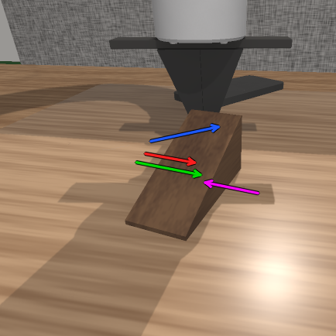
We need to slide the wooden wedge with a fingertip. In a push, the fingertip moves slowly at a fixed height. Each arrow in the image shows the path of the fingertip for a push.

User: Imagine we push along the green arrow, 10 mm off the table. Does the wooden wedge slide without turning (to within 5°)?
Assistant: No.
